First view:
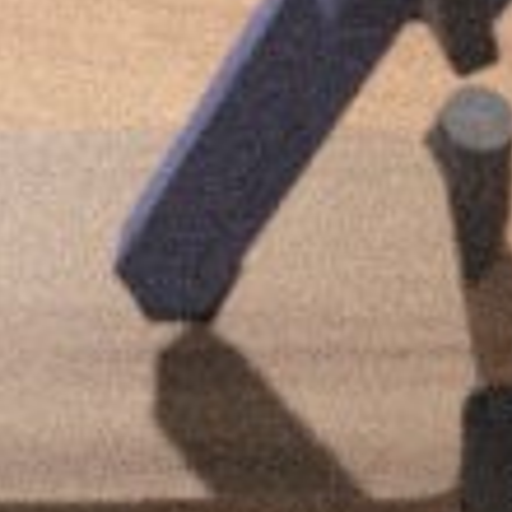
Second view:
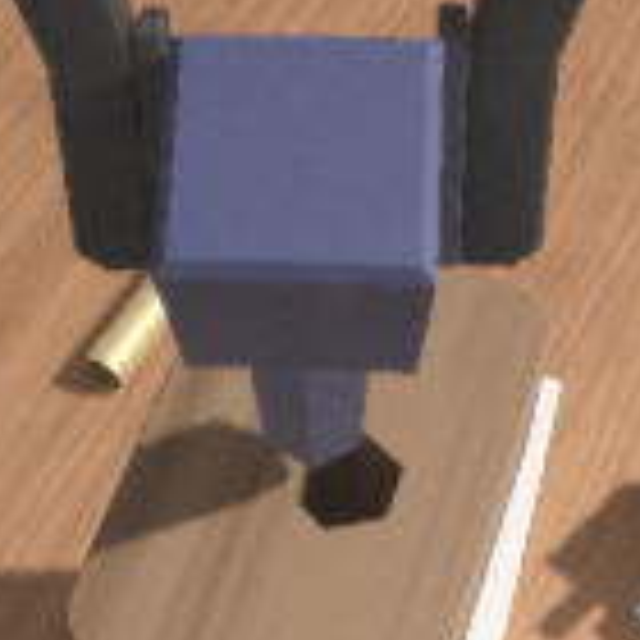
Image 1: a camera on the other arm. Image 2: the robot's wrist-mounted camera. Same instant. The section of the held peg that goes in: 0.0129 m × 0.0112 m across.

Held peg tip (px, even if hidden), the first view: (162,270)
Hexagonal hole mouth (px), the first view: (178,268)
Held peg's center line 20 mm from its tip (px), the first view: (232,164)
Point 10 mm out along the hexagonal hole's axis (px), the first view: (182,226)
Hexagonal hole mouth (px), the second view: (344,479)
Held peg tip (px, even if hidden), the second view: (314,416)
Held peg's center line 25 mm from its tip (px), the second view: (311,360)
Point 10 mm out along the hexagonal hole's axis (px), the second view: (343,433)
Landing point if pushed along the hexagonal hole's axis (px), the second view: (315,454)
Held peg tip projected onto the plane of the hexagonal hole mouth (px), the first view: (159,304)

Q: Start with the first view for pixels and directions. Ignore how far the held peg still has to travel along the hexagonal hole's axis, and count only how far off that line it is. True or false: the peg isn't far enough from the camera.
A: True

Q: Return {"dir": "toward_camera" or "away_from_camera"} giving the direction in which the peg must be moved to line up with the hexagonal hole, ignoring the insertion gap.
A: {"dir": "away_from_camera"}

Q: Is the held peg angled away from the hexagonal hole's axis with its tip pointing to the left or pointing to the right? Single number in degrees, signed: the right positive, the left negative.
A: -18

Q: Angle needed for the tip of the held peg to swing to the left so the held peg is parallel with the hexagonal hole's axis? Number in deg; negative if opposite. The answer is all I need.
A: -18

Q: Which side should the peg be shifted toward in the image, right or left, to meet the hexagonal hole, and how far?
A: Right, 1.8 mm

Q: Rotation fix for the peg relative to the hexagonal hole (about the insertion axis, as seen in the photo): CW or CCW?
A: CW

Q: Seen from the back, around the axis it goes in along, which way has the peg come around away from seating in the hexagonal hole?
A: Counterclockwise

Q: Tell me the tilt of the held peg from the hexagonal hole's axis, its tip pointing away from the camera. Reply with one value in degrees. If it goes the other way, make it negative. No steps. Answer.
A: -10

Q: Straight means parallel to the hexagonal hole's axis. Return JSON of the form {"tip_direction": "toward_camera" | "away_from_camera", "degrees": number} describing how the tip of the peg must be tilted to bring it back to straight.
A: {"tip_direction": "away_from_camera", "degrees": 10}

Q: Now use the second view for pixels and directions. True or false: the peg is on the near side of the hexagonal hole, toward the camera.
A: False

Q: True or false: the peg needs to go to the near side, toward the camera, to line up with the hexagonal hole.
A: True
